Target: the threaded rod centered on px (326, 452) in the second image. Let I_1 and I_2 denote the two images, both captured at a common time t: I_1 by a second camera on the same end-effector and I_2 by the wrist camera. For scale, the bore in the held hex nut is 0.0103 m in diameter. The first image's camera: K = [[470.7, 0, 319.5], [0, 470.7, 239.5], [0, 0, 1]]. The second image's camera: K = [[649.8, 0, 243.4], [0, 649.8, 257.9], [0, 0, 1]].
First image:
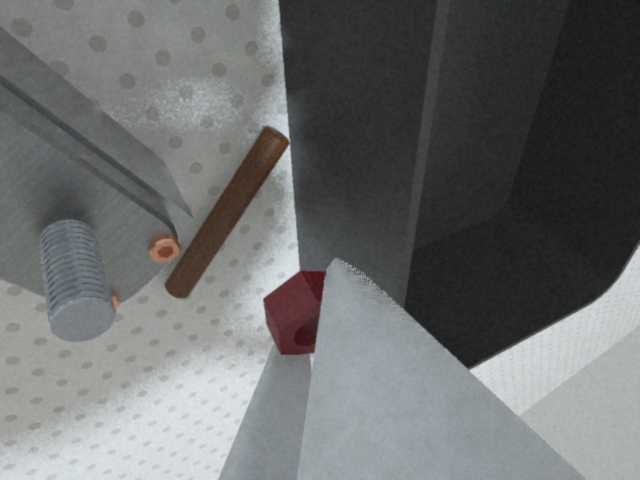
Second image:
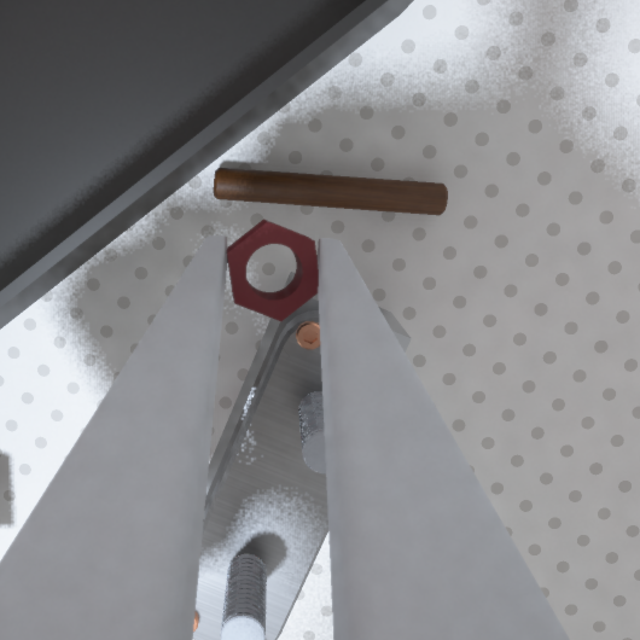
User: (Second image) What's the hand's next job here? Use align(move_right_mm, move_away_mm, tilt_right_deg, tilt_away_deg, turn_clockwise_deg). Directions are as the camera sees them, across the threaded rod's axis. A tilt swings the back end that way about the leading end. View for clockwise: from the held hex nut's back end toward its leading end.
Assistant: align(6.6, 39.7, -6, 1, 0)
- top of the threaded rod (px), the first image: (83, 321)
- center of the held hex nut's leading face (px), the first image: (300, 297)
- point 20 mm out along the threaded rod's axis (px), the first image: (104, 427)
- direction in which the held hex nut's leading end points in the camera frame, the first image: [-0.43, -0.67, 0.60]
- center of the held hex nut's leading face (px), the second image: (270, 266)
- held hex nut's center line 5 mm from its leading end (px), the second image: (272, 269)
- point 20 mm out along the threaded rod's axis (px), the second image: (335, 503)
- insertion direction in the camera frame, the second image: [0.05, -0.15, 0.99]
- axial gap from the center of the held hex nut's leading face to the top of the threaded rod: 1.0 mm
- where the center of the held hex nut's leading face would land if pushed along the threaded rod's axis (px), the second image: (270, 265)
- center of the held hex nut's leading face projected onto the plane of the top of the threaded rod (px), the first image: (298, 293)
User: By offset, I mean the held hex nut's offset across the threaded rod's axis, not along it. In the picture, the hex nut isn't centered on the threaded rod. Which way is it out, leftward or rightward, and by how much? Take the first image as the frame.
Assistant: Rightward, 36.4 mm
